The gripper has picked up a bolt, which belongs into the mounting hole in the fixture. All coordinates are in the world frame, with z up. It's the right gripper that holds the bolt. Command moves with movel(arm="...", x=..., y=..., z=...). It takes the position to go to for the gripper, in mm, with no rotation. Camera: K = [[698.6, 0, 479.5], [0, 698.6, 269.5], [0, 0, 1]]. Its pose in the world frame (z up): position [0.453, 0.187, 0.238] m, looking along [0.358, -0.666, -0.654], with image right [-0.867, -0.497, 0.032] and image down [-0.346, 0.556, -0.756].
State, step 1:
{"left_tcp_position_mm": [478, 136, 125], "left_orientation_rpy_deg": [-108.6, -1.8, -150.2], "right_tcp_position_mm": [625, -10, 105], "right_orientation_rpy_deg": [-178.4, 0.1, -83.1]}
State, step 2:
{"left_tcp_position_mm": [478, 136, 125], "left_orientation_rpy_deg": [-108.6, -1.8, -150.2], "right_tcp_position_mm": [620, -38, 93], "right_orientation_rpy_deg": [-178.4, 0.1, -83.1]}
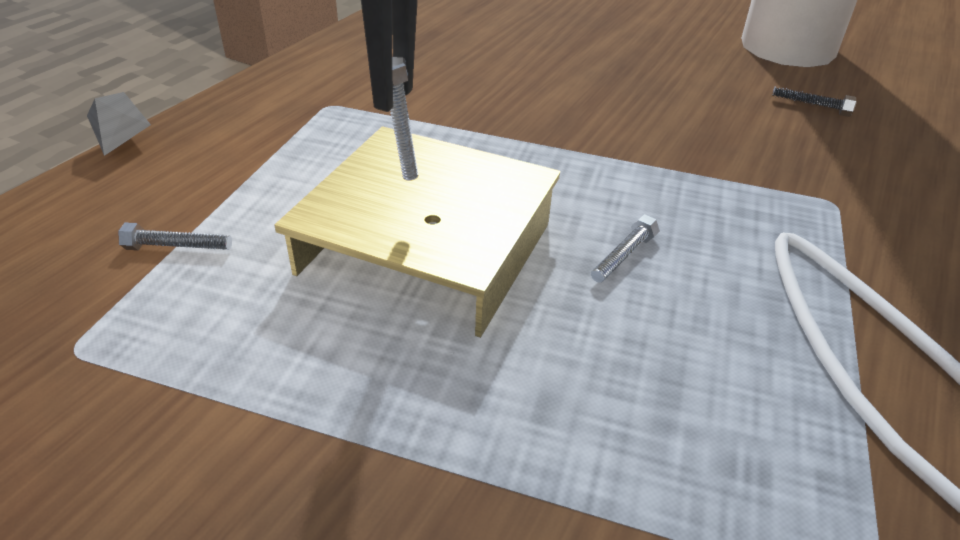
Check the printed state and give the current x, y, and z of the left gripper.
[478, 136, 125]
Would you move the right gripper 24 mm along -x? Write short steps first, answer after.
Now at [620, -38, 93]
Move by [-24, 0, 0]
x: 620 - 24 = 596
y: -38 + 0 = -38
z: 93 + 0 = 93
Final answer: movel(arm="right", x=596, y=-38, z=93)
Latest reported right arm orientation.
[-178.4, 0.1, -83.1]
